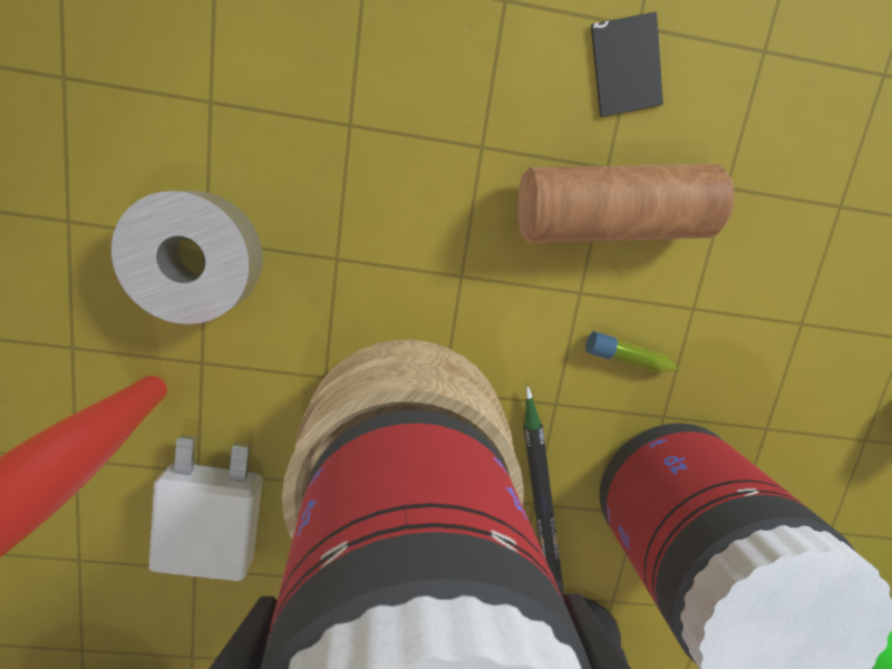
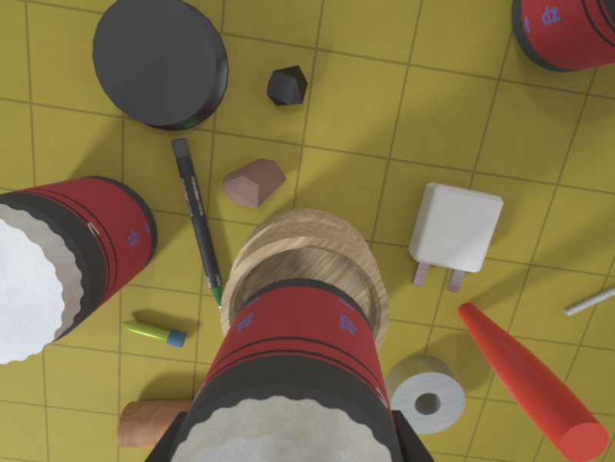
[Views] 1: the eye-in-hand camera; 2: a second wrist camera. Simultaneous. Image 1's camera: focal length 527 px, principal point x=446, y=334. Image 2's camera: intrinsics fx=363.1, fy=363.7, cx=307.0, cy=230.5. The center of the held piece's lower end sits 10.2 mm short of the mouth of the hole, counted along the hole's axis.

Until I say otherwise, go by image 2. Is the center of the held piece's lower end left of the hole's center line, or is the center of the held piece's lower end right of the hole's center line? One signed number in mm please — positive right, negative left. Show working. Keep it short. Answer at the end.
Leading end at x=301, y=342, hole at x=305, y=317
Gap along the axis ≈ 10.2 mm
Pushed straight in, it lands at x=301, y=330
Its miss has a component of 3.1 px left
Scale that way ≈ 2.04 px/mm
Offset = 3.1 / 2.04 = 1.5 mm
Final answer: -1.5
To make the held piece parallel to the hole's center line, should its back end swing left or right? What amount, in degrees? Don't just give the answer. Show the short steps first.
Leading end at x=301, y=342
50 mm back along its center line: x=292, y=424
If it were straight, that would be at x=299, y=426
The difference has a component of 7.5 px left
At about 3.0 px/mm, that's 7.5 / 3.0 = 2.5 mm
Its back end leans asin(2.5 / 50) = 3° that way, so its leading end points right
Final answer: right, 3°
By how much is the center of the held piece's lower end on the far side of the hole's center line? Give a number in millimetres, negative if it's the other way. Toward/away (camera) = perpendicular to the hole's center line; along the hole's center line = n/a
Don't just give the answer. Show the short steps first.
Image 2: leading end at x=301, y=342, hole at x=305, y=317
Image 1: leading end at x=409, y=501, hole at x=404, y=502
Let g be the gap along the axis, d the offset away from image 2's camera, and s the offset to the right in image 2
s ≈ -1.5 mm
In image 2 it looks 11.0 mm out along the axis: 0.48 g + 0.88 d + 0.01 s = 11.0
In image 1 it looks -0.3 mm out along the axis: 0.54 g - 0.84 d + 0.02 s = -0.3
Solving: g = 10.3 mm, d = 6.9 mm
Final answer: 6.9
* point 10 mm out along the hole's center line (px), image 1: x=404, y=520
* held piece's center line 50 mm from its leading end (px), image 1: x=419, y=626
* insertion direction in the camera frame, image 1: [-0.07, -0.26, 0.96]
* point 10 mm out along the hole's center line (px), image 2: x=305, y=328
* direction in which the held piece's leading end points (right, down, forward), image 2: [0.05, -0.25, 0.97]
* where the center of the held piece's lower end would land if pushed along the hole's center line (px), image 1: x=409, y=484
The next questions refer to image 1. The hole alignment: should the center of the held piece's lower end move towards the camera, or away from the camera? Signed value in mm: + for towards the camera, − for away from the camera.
-6.9
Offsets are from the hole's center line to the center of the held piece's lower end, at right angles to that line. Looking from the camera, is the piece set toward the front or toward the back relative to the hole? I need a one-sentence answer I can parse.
It is set toward the front.
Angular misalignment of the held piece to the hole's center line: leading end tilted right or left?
left
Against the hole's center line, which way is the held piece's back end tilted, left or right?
right
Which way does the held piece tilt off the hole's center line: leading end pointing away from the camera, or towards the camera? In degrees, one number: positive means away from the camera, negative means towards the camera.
-1
